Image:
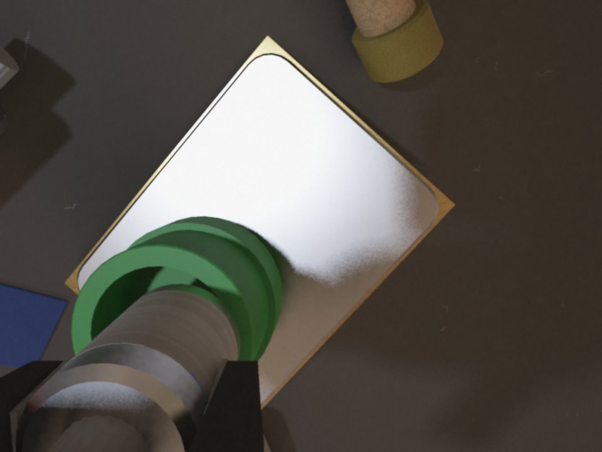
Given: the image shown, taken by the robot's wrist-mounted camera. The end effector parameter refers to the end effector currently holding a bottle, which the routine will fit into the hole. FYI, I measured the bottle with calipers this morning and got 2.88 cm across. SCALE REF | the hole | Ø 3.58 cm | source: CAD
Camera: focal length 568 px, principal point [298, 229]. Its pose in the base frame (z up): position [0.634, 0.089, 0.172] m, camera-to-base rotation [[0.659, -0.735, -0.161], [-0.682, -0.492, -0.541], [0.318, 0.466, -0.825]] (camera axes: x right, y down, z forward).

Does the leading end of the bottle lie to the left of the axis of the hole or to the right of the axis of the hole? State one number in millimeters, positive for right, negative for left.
5.7

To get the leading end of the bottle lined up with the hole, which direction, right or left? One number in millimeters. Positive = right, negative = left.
-5.7

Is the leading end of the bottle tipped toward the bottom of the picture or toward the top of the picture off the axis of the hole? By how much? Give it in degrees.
0°

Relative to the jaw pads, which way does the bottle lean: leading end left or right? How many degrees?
right, 1°

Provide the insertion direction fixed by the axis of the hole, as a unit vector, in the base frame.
[0.00, -0.52, -0.85]

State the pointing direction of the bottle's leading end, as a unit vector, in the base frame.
[-0.04, -0.48, -0.88]
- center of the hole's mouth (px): [160, 337]
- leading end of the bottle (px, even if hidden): [182, 339]
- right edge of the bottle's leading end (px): [233, 339]
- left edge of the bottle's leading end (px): [132, 339]
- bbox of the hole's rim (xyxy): [90, 266, 232, 406]
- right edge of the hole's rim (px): [232, 339]
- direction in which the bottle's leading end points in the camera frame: [0.02, -0.15, 0.99]

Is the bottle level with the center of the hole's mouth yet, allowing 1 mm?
yes
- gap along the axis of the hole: 1.0 mm
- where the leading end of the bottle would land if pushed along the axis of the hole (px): [183, 338]
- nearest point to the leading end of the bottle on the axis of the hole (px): [159, 338]
